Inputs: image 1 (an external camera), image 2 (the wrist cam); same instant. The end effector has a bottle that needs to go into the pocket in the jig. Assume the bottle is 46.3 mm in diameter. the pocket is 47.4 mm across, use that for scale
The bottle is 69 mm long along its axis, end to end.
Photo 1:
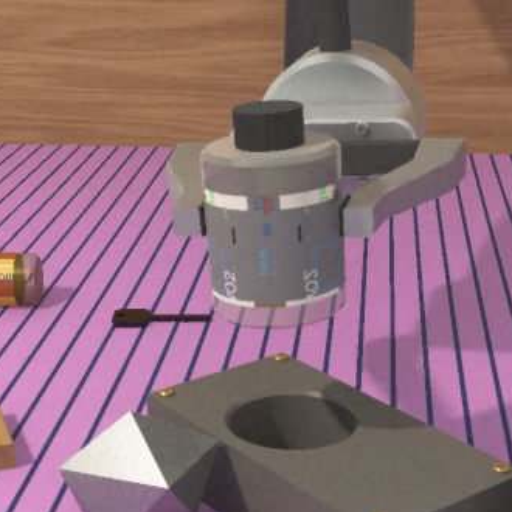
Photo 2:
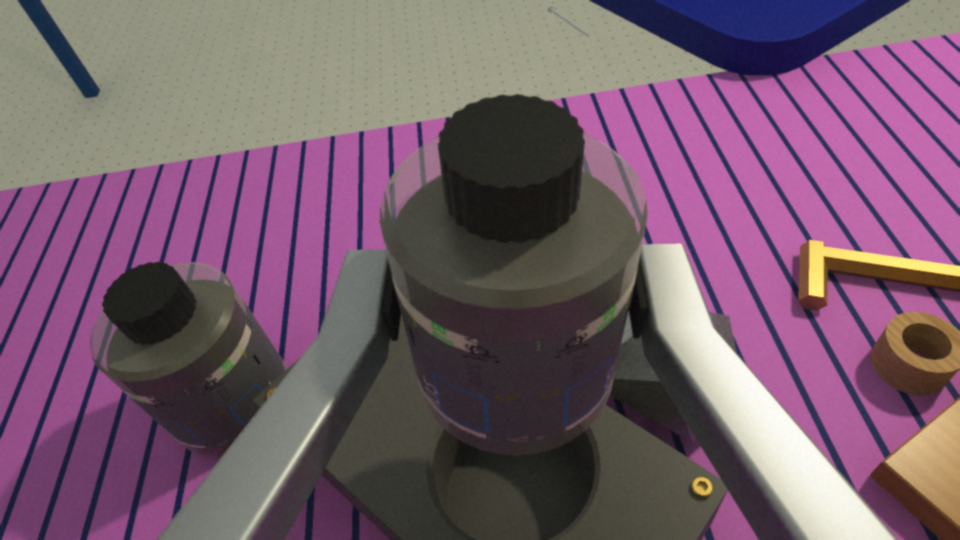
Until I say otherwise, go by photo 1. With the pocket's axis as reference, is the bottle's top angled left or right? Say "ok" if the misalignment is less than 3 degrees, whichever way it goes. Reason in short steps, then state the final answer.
Bottom at (279, 307)
50 mm back along its center line: (271, 164)
If it were straight, that would be at (280, 165)
The difference has a component of 9.7 px left
At about 3.03 px/mm, that's 9.7 / 3.03 = 3.2 mm
Its top leans asin(3.2 / 50) = 4° that way, so its bottom points right
Answer: left

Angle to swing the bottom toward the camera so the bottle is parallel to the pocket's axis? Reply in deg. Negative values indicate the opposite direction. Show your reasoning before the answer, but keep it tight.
If it were straight, the bottle would be seen about 69° from end-on
It's seen about 70° from end-on
Its top leans 70 - 69 = 1° away from the camera, so its bottom points toward the camera
Answer: -1

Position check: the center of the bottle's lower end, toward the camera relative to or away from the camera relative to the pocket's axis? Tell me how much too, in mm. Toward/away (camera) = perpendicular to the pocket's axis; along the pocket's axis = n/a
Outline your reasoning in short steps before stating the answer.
Photo 1: bottom at (279, 307), pocket at (292, 418)
Photo 2: bottom at (514, 367), pocket at (512, 460)
Let g be the gap along the axis, d the offset away from photo 1's camera, and s the offset to the right in photo 1
s ≈ -4.9 mm
In photo 1 it looks 38.6 mm out along the axis: 0.9 g + 0.44 d = 38.6
In photo 2 it looks 21.1 mm out along the axis: 0.4 g - 0.92 d - 0.04 s = 21.1
Solving: g = 44.5 mm, d = -3.4 mm
Answer: 3.4 mm toward

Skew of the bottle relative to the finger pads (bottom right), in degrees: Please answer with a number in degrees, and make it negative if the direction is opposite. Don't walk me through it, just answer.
0
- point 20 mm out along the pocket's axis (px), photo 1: (293, 368)
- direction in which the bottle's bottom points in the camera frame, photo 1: [0.06, 0.90, 0.43]
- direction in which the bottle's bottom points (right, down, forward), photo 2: [0.05, 0.64, 0.77]
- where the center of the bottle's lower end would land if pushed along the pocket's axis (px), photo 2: (525, 446)
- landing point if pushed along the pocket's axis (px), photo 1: (279, 422)

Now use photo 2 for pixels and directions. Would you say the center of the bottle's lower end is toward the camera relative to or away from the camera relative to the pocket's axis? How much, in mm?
3.7 mm away

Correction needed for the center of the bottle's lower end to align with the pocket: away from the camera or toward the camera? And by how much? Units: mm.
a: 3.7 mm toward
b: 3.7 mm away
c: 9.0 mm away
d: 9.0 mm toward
a
